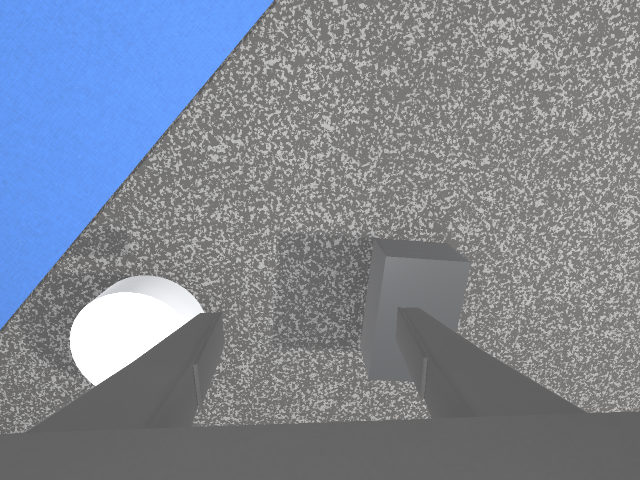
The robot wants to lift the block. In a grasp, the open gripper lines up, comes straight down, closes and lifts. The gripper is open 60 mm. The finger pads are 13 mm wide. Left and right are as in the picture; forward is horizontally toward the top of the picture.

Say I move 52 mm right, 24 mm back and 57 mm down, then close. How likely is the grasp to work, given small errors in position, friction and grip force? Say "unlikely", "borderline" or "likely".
likely

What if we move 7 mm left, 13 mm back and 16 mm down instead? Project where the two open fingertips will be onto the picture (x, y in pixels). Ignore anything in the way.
(216, 336) and (367, 332)

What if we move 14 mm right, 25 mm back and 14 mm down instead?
(271, 366) and (419, 362)

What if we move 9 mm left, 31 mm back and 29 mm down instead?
(223, 357) and (357, 353)

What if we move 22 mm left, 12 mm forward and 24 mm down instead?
(177, 270) and (329, 267)

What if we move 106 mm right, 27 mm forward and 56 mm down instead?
(467, 213) and (589, 211)

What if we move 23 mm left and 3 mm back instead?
(157, 337) and (330, 332)

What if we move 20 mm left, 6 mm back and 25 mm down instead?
(189, 311) and (335, 308)

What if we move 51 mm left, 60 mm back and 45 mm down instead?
(149, 390) and (268, 386)
